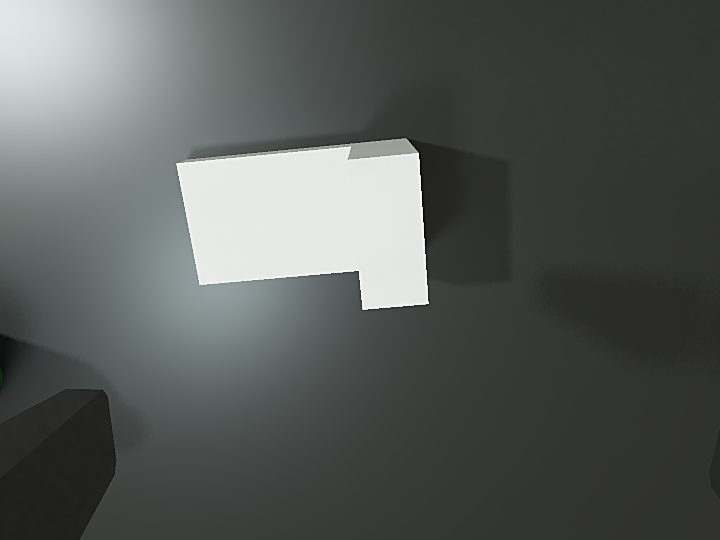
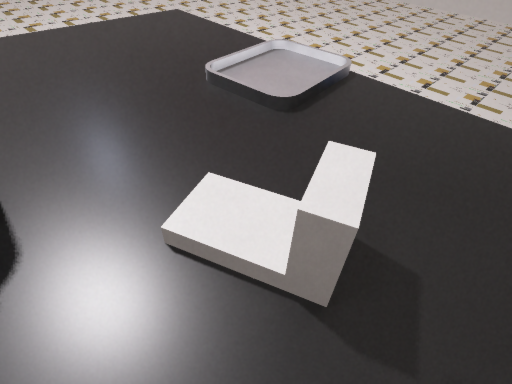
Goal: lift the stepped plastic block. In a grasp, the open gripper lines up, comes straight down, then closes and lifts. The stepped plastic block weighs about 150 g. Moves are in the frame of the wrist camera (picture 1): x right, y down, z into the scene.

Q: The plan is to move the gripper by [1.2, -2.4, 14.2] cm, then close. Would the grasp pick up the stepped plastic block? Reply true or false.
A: true
